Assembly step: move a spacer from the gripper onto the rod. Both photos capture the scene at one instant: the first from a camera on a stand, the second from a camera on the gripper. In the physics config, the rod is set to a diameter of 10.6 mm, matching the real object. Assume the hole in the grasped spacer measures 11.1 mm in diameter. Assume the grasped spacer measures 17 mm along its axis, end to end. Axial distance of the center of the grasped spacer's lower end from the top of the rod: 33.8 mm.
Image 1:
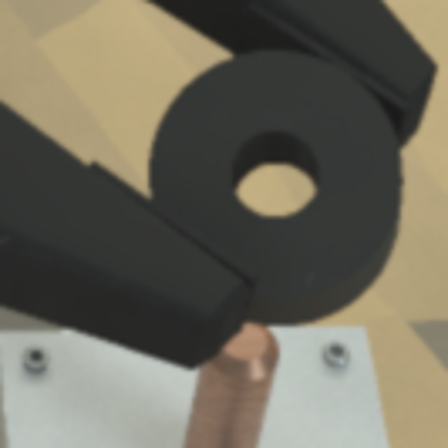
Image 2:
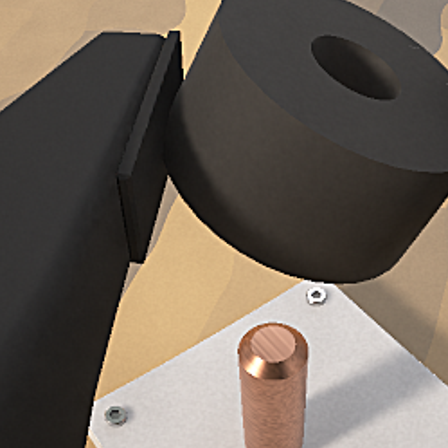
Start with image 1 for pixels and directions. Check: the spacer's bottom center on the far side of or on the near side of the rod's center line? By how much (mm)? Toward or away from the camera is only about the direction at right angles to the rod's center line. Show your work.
Image 1: bottom at x=277, y=205, rod at x=243, y=340
Image 2: bottom at x=288, y=178, rod at x=273, y=343
Let g be the gap along the axis, d the offset away from image 1's camera, and s the offset to the right in image 1
s ≈ 0.4 mm
In image 1 it looks 18.1 mm out along the axis: 0.59 g + 0.81 d = 18.1
In image 2 it looks 19.5 mm out along the axis: 0.55 g - 0.28 d + 0.79 s = 19.5
Solving: g = 33.7 mm, d = -2.2 mm
=> Near side, 2.2 mm

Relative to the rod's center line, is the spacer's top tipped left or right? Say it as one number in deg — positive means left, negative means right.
4

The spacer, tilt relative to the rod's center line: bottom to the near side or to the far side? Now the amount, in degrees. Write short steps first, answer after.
If it were straight, the spacer would be seen about 38° from end-on
It's seen about 14° from end-on
Its top leans 38 - 14 = 24° to the near side, so its bottom points to the far side
=> Far side, 24 degrees
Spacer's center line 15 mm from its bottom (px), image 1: x=275, y=177
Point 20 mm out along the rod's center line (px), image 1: x=263, y=254
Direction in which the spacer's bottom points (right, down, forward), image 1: [0.12, 0.40, 0.91]
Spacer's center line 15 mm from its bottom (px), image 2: x=347, y=81
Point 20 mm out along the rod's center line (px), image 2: x=272, y=259
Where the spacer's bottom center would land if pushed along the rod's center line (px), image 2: x=286, y=337
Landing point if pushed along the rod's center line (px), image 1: x=243, y=353

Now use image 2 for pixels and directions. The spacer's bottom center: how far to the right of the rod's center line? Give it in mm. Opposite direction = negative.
1.9

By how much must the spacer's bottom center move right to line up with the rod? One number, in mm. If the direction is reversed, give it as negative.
-1.9

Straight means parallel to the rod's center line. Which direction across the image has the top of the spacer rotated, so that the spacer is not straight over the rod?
Right

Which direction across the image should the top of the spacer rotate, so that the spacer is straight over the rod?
Left
